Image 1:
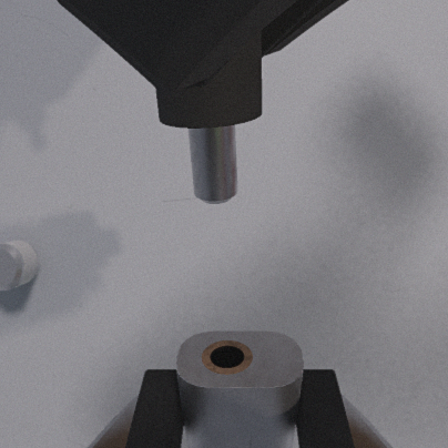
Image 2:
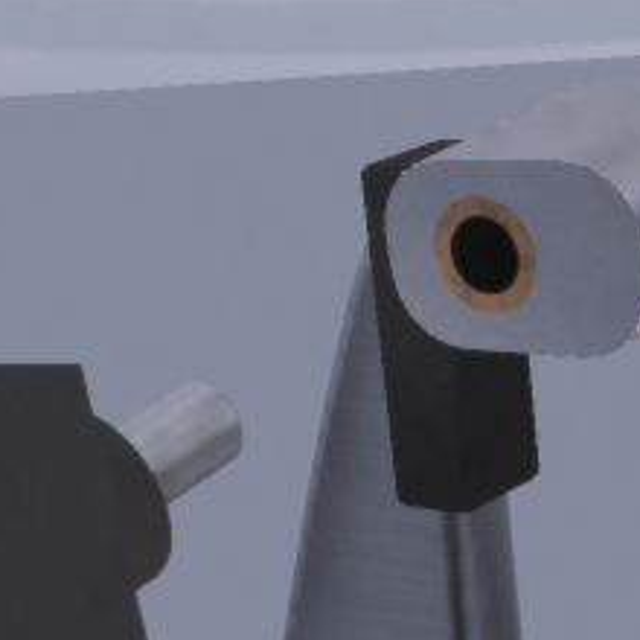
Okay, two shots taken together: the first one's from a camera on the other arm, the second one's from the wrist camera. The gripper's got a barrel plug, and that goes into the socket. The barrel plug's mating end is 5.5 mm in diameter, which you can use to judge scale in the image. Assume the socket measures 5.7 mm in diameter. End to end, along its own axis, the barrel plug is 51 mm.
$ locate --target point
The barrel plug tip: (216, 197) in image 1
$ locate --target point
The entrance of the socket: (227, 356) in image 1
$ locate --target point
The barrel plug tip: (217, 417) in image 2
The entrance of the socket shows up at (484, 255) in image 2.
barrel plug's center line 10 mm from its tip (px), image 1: (211, 121)
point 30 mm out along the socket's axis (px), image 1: (223, 178)
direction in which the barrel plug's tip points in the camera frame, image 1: [0.03, 0.73, 0.68]
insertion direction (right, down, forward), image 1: [0.00, 0.79, 0.62]
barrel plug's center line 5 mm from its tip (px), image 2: (164, 452)
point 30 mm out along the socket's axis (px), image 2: (202, 408)
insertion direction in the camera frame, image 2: [0.69, -0.38, 0.61]
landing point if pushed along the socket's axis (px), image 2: (477, 274)
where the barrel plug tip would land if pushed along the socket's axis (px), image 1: (221, 362)

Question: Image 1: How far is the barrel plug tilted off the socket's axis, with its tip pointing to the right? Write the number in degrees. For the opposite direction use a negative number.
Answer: 2

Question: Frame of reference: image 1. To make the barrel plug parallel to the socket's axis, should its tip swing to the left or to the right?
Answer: left

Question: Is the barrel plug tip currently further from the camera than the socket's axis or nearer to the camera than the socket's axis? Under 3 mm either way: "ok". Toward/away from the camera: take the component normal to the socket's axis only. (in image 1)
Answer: ok

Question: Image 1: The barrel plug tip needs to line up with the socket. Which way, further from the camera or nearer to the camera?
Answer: further

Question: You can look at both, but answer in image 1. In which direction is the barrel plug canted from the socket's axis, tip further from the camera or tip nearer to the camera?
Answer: further

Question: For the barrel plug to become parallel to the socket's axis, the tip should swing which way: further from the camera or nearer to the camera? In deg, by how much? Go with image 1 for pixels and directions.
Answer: 5 degrees nearer
